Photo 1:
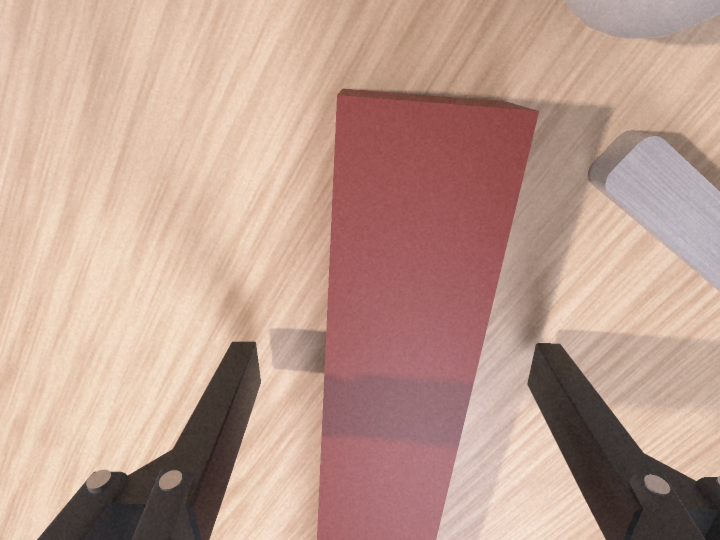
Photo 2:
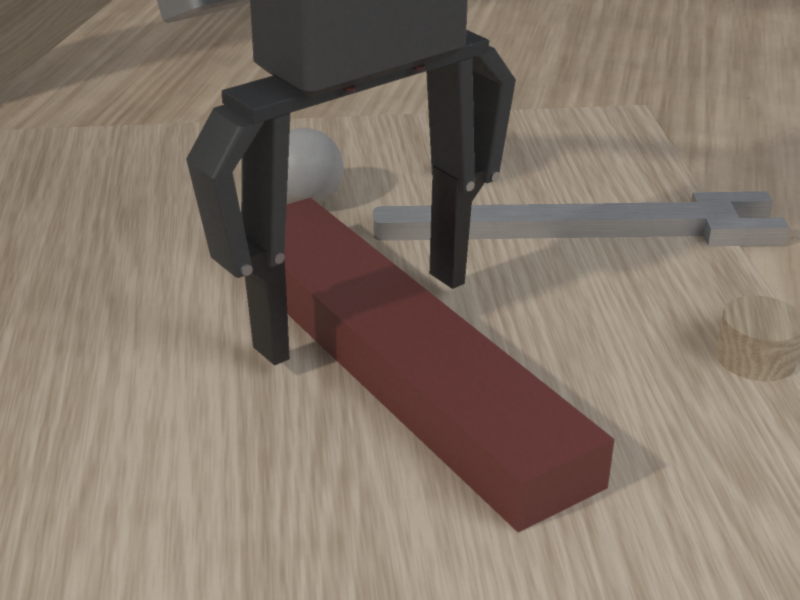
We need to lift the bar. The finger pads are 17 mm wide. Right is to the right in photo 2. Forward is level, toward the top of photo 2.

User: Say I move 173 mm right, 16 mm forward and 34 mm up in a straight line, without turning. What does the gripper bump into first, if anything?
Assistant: The bar
